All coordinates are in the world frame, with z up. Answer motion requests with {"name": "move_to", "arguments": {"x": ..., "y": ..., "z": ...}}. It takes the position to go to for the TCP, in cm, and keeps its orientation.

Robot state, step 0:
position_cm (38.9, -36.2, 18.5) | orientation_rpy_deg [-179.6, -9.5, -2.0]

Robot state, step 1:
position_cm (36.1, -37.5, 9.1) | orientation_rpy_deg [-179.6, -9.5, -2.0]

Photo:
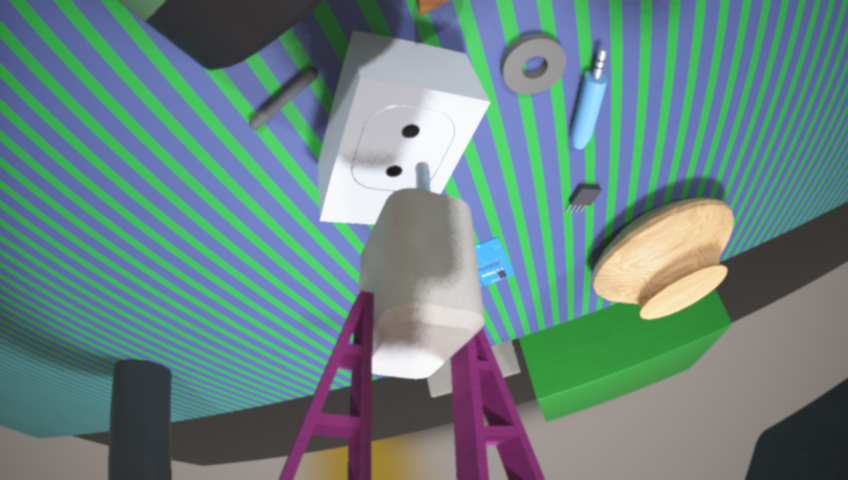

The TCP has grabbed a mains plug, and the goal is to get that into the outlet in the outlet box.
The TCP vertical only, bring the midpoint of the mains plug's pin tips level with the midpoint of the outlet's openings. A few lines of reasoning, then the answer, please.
Now at (36.1, -37.5, 9.1)
Move by (0.0, 0.0, -1.6)
x: 36.1 + 0.0 = 36.1
y: -37.5 + 0.0 = -37.5
z: 9.1 - 1.6 = 7.5
Final answer: {"name": "move_to", "arguments": {"x": 36.1, "y": -37.5, "z": 7.5}}
